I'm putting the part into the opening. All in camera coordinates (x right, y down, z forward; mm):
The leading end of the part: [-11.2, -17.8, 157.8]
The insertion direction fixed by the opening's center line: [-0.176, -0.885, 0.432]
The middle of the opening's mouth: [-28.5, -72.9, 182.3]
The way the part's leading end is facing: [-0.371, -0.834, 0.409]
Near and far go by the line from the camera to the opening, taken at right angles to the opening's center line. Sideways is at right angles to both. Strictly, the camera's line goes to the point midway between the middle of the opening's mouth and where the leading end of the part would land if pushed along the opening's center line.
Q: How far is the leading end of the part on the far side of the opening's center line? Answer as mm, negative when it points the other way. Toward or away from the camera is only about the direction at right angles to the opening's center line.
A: 2.2
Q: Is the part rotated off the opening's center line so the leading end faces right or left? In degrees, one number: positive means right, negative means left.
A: -12
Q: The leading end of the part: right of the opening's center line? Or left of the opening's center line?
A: right
